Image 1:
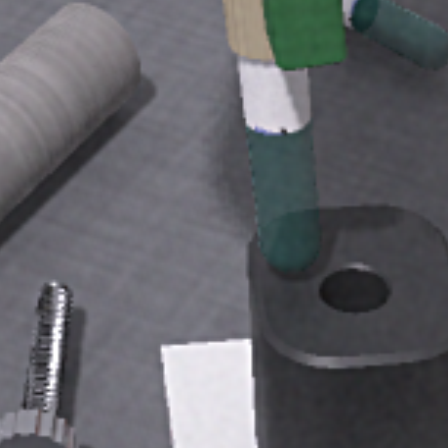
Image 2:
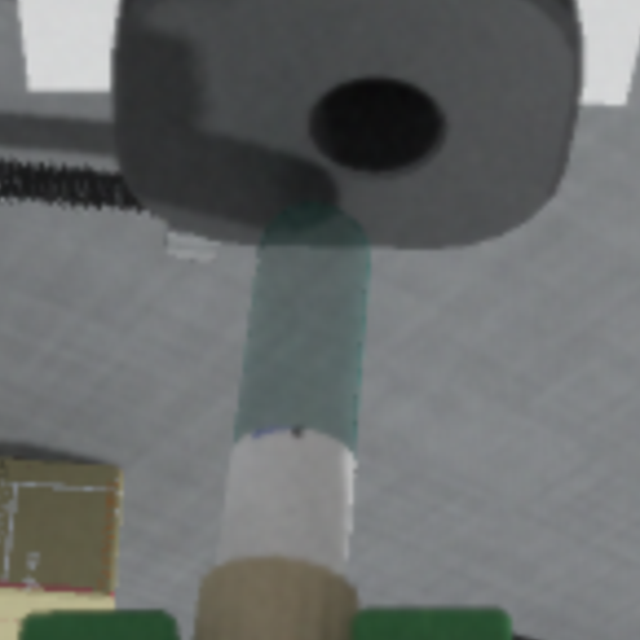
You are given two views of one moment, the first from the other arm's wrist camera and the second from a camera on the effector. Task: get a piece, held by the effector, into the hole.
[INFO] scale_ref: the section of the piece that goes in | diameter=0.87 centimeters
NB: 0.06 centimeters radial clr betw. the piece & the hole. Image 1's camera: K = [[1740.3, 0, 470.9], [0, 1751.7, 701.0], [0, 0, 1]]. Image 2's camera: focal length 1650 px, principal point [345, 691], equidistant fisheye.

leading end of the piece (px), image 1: [292, 266]
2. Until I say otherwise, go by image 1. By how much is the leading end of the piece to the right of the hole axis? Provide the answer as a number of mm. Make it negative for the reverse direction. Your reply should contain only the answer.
-8.7
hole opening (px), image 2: [374, 130]
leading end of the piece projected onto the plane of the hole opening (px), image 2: [318, 204]
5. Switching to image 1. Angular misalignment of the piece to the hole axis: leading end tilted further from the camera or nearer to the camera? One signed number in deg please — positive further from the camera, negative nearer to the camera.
-4
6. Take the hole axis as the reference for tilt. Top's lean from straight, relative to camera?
4° away from the camera.
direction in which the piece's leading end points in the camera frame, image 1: [0.01, 0.67, 0.75]
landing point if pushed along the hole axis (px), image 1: [292, 274]
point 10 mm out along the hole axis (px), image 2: [377, 223]
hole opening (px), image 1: [354, 288]
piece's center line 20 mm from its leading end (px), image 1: [280, 138]
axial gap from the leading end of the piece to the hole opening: 1.4 mm
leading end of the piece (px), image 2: [318, 217]
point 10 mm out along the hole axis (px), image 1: [355, 229]
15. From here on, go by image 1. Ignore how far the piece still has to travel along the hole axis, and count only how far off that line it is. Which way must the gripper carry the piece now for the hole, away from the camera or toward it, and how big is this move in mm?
Toward the camera, 2.7 mm.
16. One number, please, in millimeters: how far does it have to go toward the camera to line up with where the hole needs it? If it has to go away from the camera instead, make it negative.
+2.7 mm
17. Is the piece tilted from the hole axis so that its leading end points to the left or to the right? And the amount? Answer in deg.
4° right
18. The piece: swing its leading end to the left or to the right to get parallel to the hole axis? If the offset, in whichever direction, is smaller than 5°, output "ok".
ok
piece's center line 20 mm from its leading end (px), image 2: [296, 424]
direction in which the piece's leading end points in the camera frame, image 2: [0.07, -0.90, 0.42]
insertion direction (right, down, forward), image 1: [-0.06, 0.62, 0.79]
